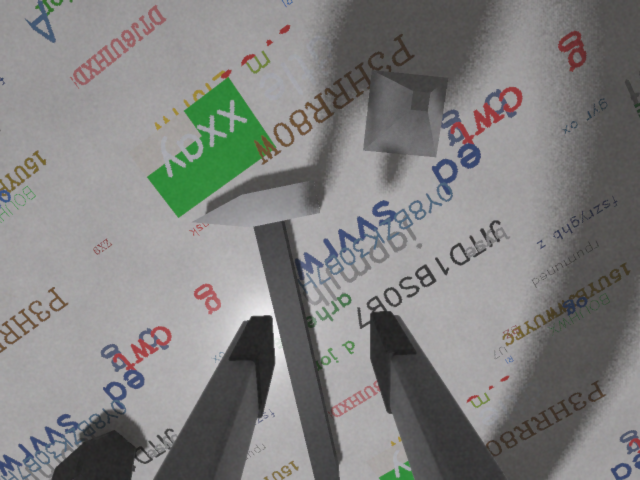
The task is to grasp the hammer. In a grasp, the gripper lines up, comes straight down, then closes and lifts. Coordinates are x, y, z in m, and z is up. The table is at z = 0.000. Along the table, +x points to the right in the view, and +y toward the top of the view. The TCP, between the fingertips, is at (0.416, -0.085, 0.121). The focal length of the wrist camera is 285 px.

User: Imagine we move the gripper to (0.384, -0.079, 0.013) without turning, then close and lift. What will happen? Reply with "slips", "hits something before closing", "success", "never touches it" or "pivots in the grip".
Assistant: success

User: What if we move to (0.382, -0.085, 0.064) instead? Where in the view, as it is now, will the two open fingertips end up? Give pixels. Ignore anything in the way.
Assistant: (232, 291) and (297, 289)

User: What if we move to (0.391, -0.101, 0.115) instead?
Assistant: (219, 367) and (309, 364)

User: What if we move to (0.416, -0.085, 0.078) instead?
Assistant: (285, 300) and (355, 297)

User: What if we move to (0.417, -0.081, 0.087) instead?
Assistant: (286, 300) and (361, 297)
